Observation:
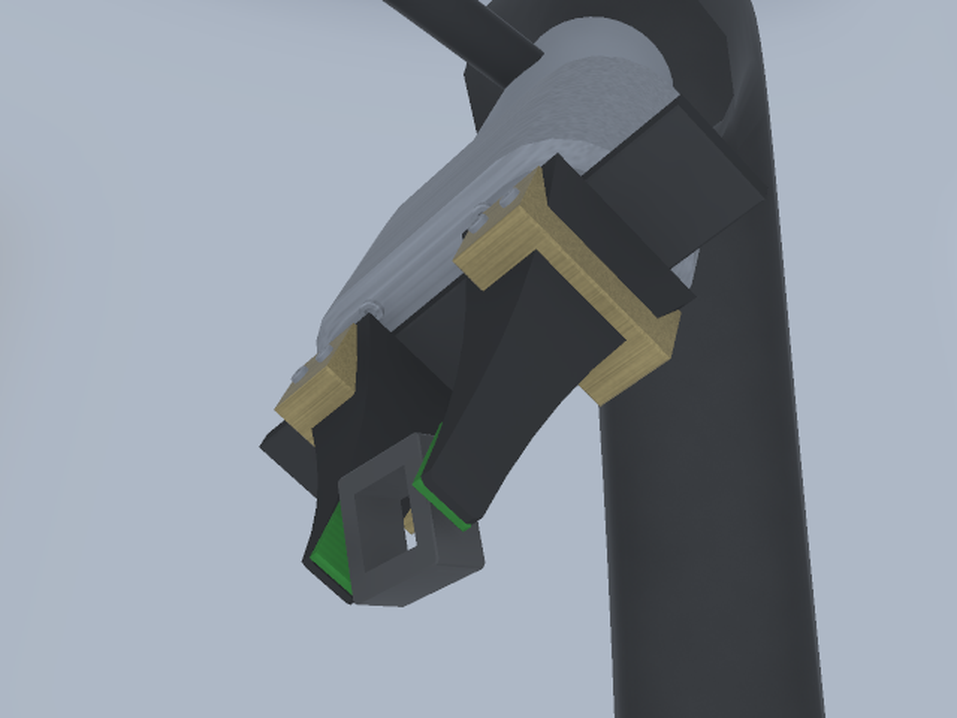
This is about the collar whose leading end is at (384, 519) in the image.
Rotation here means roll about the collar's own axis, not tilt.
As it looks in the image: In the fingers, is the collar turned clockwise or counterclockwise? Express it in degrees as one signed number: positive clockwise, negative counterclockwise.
7.0
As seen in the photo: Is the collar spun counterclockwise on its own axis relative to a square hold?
No
